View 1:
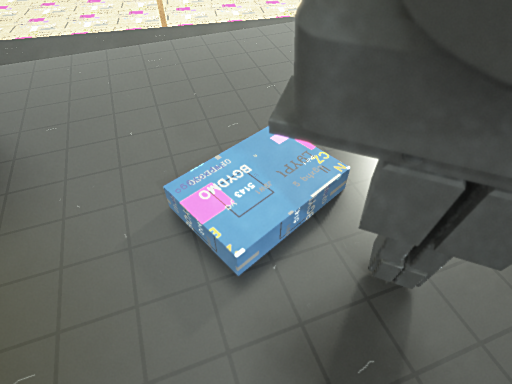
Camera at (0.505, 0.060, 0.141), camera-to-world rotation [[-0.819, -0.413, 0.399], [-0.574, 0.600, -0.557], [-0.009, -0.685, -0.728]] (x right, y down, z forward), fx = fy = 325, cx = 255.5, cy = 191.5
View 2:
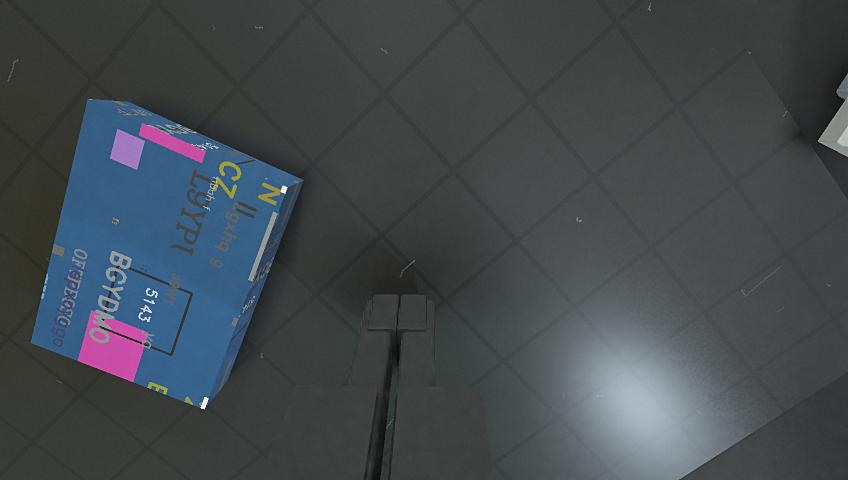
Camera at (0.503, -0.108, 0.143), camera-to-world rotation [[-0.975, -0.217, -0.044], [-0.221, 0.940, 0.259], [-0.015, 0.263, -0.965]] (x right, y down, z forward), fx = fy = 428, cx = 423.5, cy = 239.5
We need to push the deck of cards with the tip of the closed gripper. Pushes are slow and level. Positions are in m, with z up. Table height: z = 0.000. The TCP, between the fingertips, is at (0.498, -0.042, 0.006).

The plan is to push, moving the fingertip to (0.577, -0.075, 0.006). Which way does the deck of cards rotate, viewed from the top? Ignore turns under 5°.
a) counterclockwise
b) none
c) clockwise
a

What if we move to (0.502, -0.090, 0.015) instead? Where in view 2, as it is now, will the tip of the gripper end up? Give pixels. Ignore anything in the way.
(420, 185)

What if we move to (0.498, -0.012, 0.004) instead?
(384, 386)

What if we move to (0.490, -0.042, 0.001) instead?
(423, 315)
